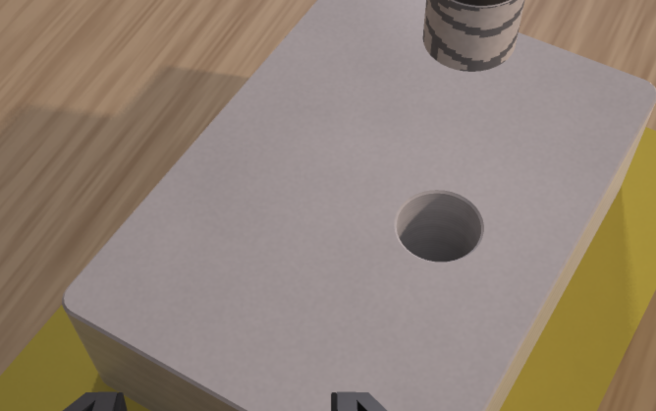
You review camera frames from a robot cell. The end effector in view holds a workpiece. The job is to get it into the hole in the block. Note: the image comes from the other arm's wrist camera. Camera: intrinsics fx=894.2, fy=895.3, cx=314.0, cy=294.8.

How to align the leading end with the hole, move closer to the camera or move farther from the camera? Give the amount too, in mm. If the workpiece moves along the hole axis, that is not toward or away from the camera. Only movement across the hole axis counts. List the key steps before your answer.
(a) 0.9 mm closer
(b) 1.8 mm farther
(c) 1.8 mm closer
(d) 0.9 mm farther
Leading end at (468, 40), hole at (438, 225)
Gap along the axis ≈ 34.7 mm
Pushed straight in, it lands at (441, 221)
Its miss has a component of 4.8 px farther from the camera
Scale that way ≈ 5.53 px/mm
Offset = 4.8 / 5.53 = 0.9 mm
Answer: a

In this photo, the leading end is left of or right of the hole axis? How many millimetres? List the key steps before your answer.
Leading end at (468, 40), hole at (438, 225)
Gap along the axis ≈ 34.7 mm
Pushed straight in, it lands at (441, 221)
Its miss has a component of 2.3 px right
Scale that way ≈ 6.87 px/mm
Offset = 2.3 / 6.87 = 0.3 mm
Answer: Right, 0.3 mm

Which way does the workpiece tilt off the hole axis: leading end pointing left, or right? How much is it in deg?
0 degrees
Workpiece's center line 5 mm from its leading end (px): (474, 5)
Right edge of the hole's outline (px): (481, 231)
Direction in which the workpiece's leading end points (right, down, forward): [0.03, 0.52, 0.85]
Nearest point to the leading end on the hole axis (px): (465, 45)
